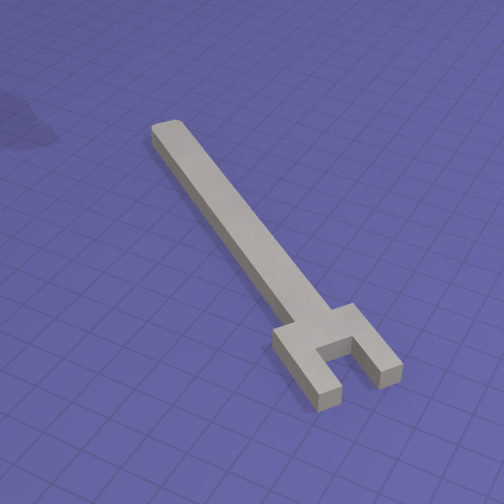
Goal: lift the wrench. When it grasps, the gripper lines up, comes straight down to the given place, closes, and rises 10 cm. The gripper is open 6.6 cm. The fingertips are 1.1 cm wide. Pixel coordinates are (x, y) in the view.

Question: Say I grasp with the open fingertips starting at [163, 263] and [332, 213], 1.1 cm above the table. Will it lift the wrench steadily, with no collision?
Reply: No.
